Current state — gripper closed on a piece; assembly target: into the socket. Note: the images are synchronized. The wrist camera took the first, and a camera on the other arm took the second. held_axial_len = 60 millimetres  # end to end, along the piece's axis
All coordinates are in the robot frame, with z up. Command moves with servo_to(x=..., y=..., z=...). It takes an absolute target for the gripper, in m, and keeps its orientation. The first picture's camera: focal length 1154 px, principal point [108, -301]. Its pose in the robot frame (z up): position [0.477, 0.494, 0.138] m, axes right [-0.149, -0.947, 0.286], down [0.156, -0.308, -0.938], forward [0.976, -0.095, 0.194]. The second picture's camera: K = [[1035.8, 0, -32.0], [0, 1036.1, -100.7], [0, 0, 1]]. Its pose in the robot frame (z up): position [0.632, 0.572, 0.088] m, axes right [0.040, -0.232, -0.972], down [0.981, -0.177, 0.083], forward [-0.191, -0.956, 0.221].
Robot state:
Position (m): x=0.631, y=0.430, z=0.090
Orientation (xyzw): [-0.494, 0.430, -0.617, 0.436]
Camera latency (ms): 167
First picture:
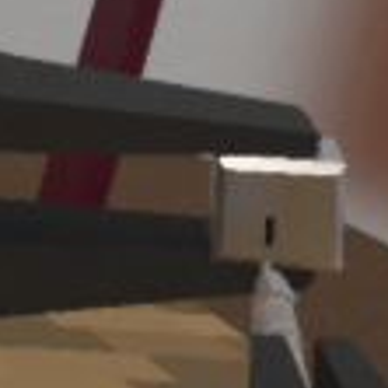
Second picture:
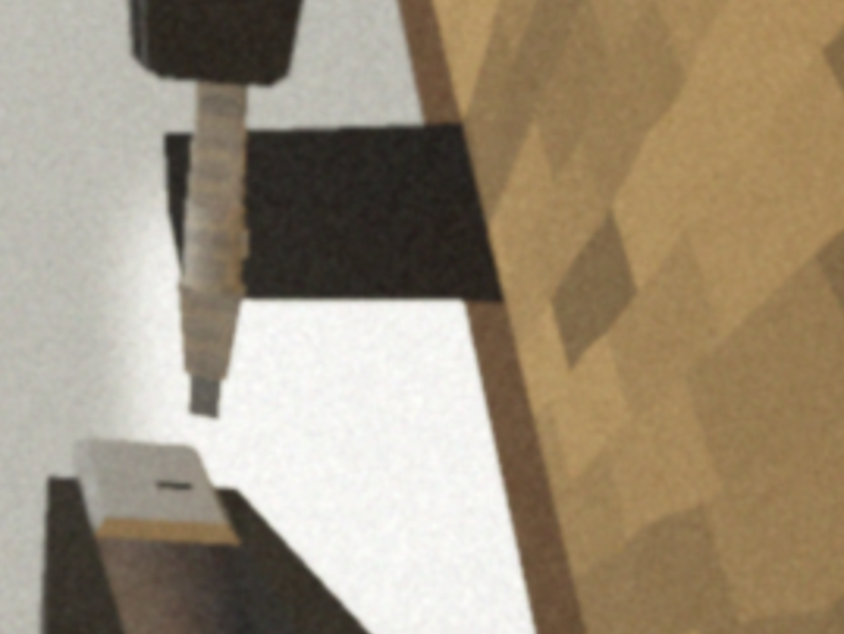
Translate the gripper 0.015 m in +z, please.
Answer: servo_to(x=0.631, y=0.430, z=0.105)
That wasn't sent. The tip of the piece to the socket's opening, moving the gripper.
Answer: servo_to(x=0.640, y=0.427, z=0.095)
